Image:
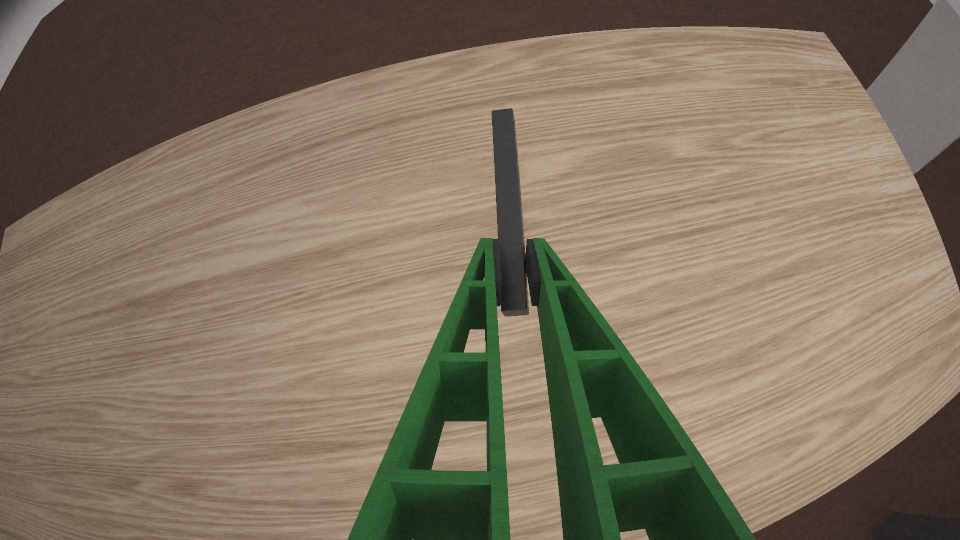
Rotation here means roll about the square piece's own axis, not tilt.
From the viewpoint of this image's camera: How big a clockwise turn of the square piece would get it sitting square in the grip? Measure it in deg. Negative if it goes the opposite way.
11

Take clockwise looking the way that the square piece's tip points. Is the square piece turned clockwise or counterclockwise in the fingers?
counterclockwise

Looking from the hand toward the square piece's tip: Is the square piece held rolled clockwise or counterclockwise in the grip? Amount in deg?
11° counterclockwise
